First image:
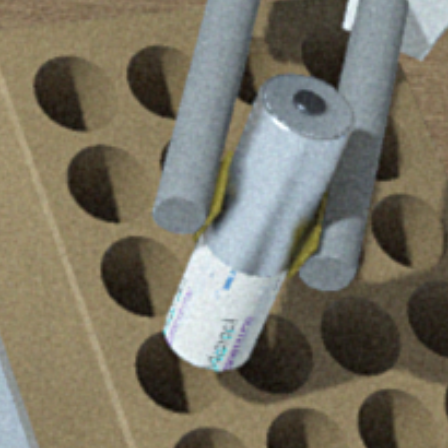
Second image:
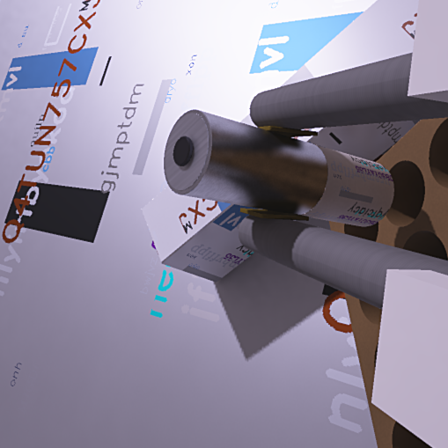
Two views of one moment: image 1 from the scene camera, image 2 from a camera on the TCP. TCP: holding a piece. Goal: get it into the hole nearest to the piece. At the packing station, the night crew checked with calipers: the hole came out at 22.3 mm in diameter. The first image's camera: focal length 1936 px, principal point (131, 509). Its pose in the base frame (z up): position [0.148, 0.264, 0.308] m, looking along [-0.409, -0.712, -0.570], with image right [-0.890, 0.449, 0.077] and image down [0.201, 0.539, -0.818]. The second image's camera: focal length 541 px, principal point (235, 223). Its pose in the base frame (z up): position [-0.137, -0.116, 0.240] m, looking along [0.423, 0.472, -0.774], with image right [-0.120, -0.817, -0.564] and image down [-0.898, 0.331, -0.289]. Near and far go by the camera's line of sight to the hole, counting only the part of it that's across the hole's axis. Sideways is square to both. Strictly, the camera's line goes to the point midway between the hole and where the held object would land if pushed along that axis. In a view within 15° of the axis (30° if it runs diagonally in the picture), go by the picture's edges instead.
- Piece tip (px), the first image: (207, 337)
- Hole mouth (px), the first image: (178, 371)
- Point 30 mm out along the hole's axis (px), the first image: (224, 315)
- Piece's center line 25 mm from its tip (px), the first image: (240, 261)
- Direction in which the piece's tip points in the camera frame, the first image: [-0.27, 0.62, 0.74]
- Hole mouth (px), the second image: (402, 193)
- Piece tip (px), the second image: (367, 194)
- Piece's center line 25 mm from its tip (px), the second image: (313, 181)
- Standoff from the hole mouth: 15 mm
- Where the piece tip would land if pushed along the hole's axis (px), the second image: (405, 197)
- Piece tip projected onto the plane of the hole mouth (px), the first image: (184, 365)
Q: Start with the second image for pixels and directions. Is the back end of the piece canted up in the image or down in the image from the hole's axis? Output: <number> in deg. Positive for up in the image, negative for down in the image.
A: 6
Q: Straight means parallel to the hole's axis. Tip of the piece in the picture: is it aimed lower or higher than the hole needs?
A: lower
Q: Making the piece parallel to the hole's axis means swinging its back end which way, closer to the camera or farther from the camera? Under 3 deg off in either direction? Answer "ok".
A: Farther
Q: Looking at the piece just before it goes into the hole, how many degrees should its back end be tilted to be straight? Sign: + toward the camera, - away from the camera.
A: -16°
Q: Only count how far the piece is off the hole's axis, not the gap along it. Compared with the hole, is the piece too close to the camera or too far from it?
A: Too close
